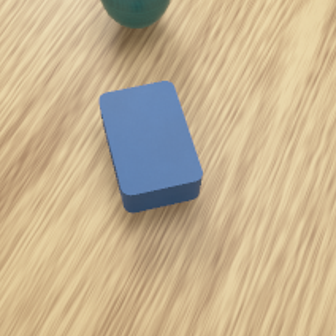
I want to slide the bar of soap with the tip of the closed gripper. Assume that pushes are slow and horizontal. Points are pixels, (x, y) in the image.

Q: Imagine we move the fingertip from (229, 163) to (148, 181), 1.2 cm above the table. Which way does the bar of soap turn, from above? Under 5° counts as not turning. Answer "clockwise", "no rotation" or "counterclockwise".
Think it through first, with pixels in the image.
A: In the image, it goes mostly left.
The center of mass is at (149, 145).
The push's line passes below the center of mass.
Pushing left, below the center of mass, turns it clockwise.
Answer: clockwise
